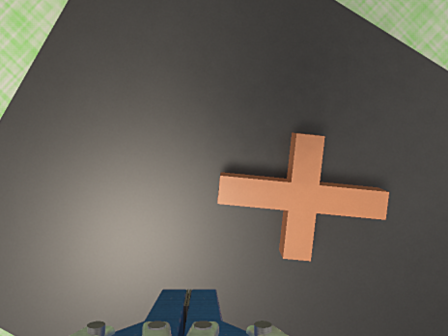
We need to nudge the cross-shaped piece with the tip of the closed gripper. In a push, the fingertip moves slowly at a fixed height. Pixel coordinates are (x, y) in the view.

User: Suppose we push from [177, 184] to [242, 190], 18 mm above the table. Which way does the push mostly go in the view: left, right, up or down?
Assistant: right

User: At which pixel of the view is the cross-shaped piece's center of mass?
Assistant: [301, 195]

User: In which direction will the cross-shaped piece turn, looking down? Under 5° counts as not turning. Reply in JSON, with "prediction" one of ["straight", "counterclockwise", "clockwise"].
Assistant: {"prediction": "straight"}
